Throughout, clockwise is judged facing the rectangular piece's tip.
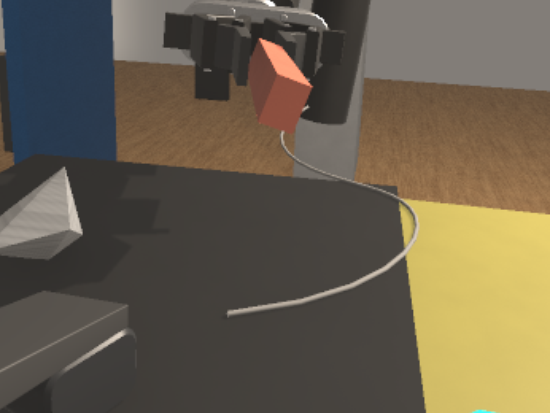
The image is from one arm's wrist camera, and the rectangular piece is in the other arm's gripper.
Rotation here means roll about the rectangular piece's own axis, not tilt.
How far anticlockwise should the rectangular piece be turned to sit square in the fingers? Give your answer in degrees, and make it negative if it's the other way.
15

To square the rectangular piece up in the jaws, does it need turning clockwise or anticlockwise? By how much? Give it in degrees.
Anticlockwise, 15°
